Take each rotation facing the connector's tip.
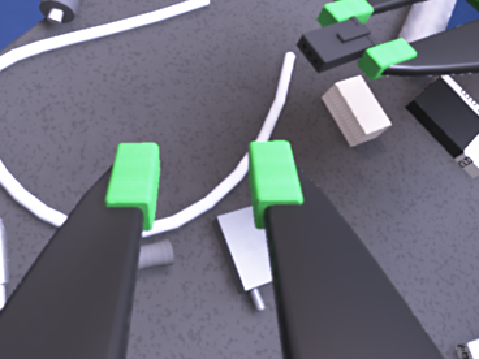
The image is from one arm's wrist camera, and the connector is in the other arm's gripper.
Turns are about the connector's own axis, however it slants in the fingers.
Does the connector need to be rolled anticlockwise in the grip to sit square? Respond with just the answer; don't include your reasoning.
yes
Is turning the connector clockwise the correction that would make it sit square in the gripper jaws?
no
